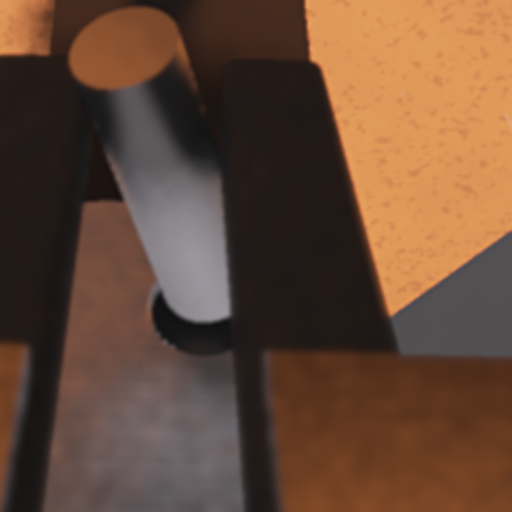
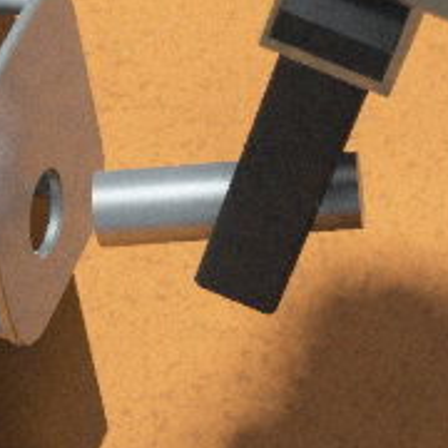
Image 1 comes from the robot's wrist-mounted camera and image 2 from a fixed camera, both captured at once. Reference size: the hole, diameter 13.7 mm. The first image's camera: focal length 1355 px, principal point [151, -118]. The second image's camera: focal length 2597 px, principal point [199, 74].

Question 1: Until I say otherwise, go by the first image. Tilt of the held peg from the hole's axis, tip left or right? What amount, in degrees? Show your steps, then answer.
Tip at [210, 279]
30 mm back along its center line: [151, 121]
If it were straight, that would be at [219, 115]
The difference has a component of 68.0 px left
At about 8.8 px/mm, that's 68.0 / 8.8 = 7.7 mm
Its back end leans asin(7.7 / 30) = 15° that way, so its tip points right
=> 15 degrees right
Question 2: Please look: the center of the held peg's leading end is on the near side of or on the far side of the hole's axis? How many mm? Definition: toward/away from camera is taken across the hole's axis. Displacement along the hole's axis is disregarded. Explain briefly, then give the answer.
The first image: tip at [210, 279], hole at [202, 307]
The second image: tip at [98, 209], hole at [46, 212]
Let g be the gap along the axis, d the offset away from the first image's camera, and s the offset to the right in the first image
s ≈ 0.9 mm
In the first image it looks 3.5 mm out along the axis: 0.58 g + 0.81 d = 3.5
In the second image it looks 8.2 mm out along the axis: 0.93 g + 0.24 d - 0.27 s = 8.2
Solving: g = 9.8 mm, d = -2.7 mm
=> 2.7 mm to the near side
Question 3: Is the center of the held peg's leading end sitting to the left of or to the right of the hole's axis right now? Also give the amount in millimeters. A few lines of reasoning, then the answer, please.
Tip at [210, 279], hole at [202, 307]
Gap along the axis ≈ 9.7 mm
Pushed straight in, it lands at [207, 325]
Its miss has a component of 6.5 px right
Scale that way ≈ 7.59 px/mm
Offset = 6.5 / 7.59 = 0.9 mm
=> 0.9 mm right
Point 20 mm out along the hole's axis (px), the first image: [207, 209]
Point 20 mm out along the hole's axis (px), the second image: [162, 226]
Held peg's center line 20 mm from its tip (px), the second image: [222, 200]
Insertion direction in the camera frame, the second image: [-0.95, -0.09, 0.31]
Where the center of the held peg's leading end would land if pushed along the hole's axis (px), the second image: [42, 203]
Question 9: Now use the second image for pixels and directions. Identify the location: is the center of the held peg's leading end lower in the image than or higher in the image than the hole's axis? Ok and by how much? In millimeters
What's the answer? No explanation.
1.4 mm higher
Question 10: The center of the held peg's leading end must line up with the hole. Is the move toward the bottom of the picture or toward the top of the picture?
Down
